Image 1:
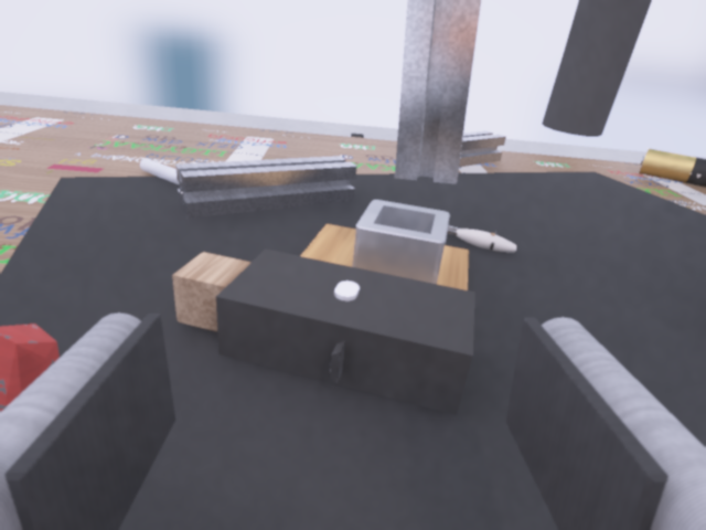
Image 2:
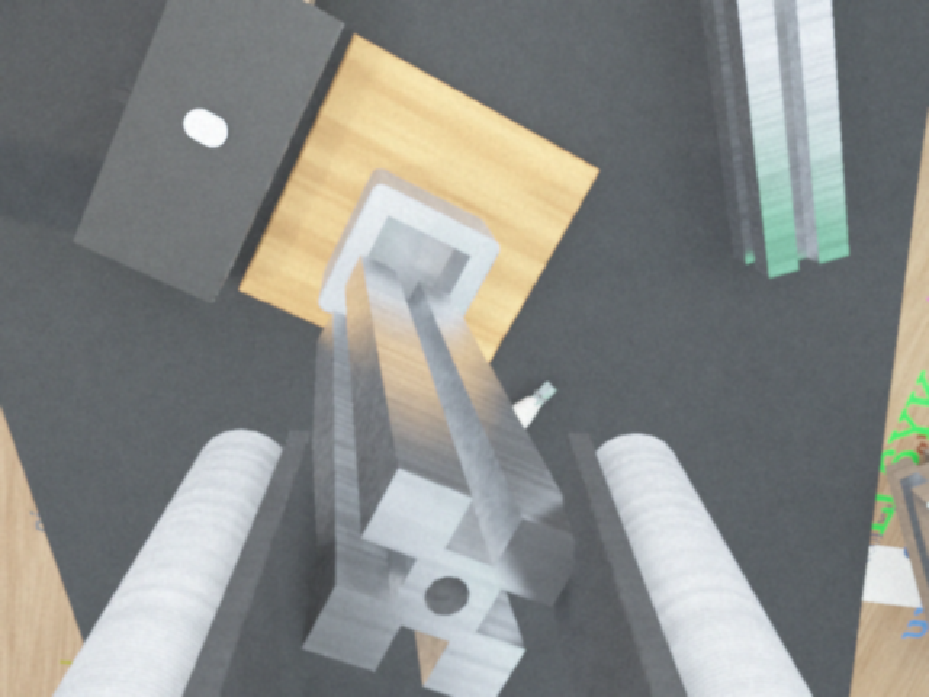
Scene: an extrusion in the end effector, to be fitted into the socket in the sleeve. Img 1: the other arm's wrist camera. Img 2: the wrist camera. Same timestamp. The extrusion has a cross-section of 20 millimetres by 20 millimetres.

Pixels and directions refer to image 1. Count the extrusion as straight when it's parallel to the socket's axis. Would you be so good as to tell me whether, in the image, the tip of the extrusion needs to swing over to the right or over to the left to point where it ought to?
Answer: It needs to swing 4° over to the left.

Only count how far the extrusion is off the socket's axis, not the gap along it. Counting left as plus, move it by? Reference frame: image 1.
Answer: 5.2 mm

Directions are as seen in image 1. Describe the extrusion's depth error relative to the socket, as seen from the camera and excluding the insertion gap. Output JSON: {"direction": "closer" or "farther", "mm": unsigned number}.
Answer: {"direction": "closer", "mm": 4.2}

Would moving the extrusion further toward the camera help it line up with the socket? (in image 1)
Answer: No
